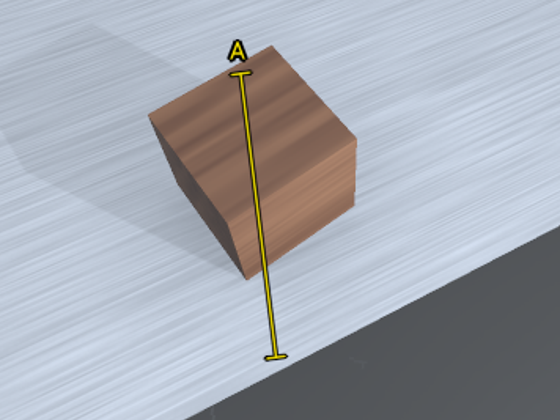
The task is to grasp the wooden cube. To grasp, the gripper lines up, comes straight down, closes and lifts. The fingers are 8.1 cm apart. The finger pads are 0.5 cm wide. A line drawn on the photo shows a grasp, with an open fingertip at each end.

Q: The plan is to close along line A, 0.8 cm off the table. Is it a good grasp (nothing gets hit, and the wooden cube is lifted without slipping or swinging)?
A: Yes
